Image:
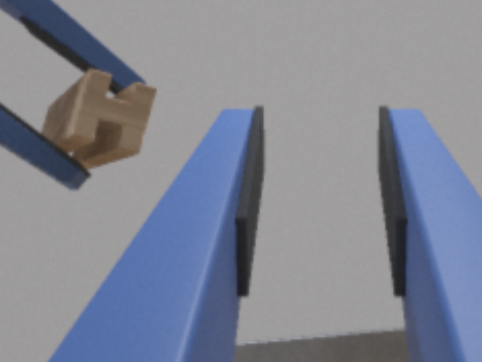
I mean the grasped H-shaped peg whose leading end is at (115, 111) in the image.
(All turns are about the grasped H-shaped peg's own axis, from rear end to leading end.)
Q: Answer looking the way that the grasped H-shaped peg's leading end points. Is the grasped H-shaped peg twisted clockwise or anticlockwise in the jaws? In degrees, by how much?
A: clockwise, 23°
